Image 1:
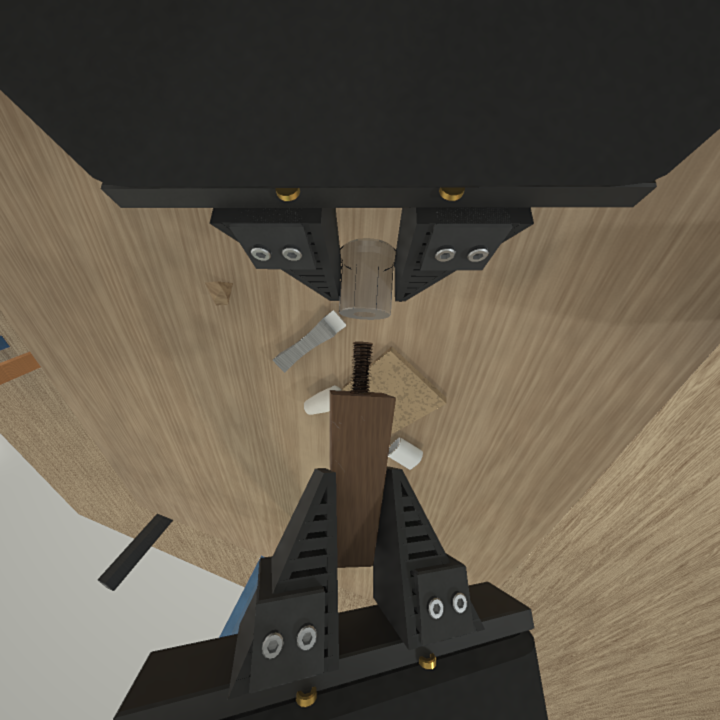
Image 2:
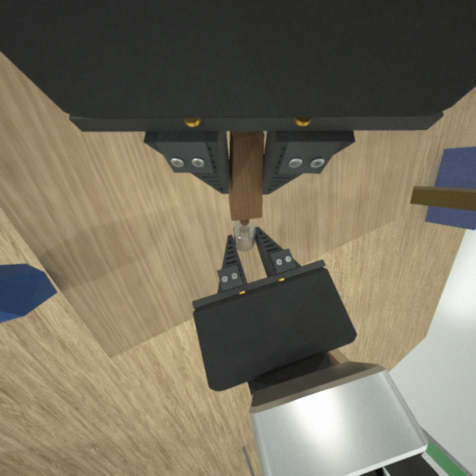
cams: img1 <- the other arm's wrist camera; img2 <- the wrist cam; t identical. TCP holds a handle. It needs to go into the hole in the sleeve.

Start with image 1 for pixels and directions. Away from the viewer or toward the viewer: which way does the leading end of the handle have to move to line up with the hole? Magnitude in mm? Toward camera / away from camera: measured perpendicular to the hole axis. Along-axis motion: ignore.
0.0 mm
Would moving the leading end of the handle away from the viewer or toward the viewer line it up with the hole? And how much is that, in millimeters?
0.0 mm
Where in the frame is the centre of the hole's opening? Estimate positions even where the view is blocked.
(364, 314)
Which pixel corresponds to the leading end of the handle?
(363, 342)
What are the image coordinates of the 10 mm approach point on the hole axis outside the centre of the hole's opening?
(363, 340)
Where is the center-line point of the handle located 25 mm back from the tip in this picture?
(359, 409)
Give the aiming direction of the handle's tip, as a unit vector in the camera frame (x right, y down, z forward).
[0.06, -1.00, 0.07]
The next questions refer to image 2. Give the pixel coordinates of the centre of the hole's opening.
(244, 228)
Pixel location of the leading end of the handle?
(244, 221)
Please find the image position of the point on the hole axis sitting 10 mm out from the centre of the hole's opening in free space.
(244, 222)
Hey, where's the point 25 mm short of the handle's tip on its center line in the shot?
(244, 201)
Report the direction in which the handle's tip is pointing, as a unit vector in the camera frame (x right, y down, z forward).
[0.03, 0.51, 0.86]
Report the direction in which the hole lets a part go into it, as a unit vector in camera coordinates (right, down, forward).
[0.03, 0.51, 0.86]
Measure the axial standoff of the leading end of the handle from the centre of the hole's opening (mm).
10.8 mm
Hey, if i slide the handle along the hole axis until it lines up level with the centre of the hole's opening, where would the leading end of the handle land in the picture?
(244, 228)
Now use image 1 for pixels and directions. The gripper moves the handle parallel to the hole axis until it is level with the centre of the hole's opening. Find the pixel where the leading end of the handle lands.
(364, 314)
